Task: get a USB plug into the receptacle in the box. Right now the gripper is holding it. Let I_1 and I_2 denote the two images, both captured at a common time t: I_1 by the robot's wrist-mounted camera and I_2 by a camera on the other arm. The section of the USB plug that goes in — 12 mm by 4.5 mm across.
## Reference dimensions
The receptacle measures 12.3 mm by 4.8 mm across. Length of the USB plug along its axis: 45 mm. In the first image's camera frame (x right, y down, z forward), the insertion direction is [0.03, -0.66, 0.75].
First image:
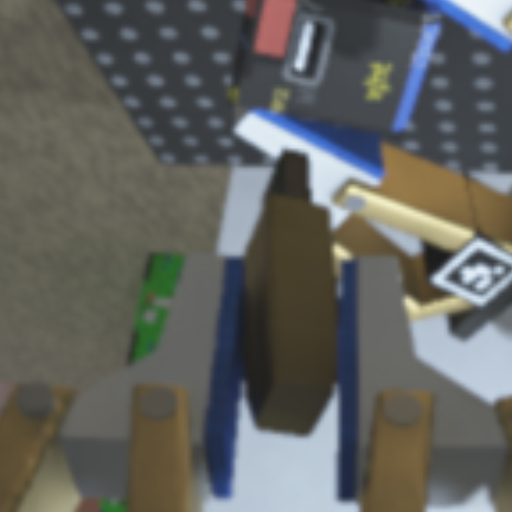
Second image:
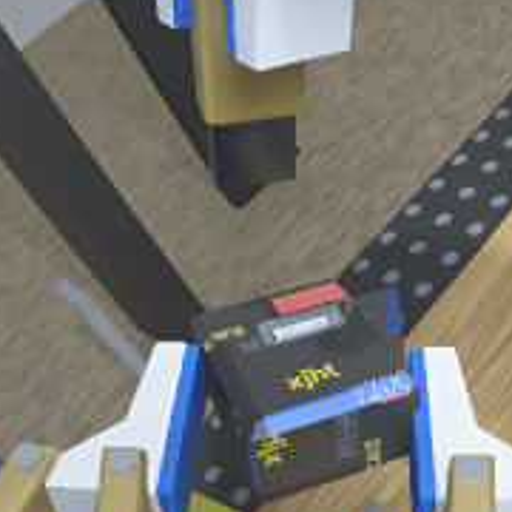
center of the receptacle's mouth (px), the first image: (308, 50)
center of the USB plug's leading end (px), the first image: (284, 177)
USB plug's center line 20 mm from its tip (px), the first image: (287, 269)
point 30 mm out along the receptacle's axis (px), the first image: (295, 158)
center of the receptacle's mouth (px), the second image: (302, 324)
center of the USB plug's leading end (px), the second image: (253, 178)
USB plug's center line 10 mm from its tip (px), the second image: (250, 118)
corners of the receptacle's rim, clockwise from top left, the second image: (263, 325), (330, 307), (342, 322), (272, 341)
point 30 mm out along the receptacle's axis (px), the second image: (290, 160)
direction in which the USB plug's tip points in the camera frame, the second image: [-0.02, 0.77, 0.63]
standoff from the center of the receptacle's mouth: 28.1 mm
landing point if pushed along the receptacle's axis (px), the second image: (269, 330)
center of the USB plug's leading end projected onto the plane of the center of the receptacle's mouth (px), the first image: (298, 75)

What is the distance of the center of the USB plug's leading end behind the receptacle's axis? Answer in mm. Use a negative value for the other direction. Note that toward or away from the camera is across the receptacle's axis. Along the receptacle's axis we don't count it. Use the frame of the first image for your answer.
5.6

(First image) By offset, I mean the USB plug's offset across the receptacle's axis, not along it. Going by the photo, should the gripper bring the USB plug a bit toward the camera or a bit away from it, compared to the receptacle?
A bit toward the camera, 5.6 mm.

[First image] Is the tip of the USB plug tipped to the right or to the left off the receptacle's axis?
left

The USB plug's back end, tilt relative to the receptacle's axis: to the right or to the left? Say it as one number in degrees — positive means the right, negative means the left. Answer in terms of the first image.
6

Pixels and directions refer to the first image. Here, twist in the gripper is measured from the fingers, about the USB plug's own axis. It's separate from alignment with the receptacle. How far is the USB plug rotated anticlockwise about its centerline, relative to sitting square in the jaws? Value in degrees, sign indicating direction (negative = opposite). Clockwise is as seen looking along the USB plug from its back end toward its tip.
-19

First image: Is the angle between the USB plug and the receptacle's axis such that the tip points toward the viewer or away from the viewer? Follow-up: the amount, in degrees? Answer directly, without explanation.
0°

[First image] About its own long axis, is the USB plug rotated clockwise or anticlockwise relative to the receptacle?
clockwise

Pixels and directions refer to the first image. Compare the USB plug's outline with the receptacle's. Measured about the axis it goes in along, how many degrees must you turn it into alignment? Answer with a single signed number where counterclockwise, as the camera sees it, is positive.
+7 degrees

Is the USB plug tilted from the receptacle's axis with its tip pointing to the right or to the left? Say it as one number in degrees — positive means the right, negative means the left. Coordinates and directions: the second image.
-2

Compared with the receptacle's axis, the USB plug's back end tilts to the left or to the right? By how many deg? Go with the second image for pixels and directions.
2° right
